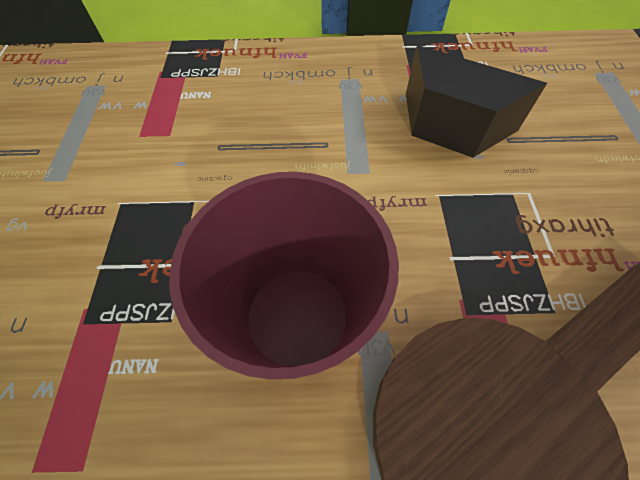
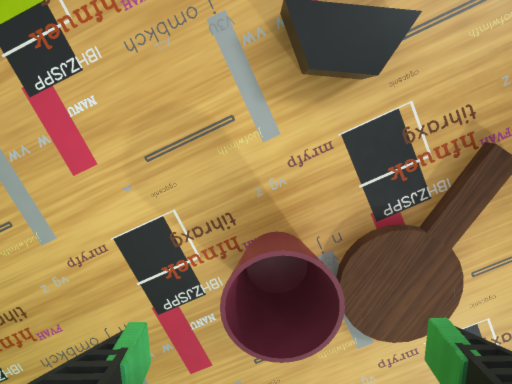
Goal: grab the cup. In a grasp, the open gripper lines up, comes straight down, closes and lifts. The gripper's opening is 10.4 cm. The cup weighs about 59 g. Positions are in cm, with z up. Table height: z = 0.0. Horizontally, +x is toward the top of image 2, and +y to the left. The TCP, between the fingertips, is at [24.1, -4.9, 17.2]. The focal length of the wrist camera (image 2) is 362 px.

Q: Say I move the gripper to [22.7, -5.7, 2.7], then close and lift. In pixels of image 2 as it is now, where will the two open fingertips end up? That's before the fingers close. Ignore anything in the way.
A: [215, 239] and [349, 237]

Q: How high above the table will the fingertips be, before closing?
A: 2.7 cm

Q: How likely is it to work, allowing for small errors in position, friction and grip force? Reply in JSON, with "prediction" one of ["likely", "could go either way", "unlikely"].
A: {"prediction": "could go either way"}
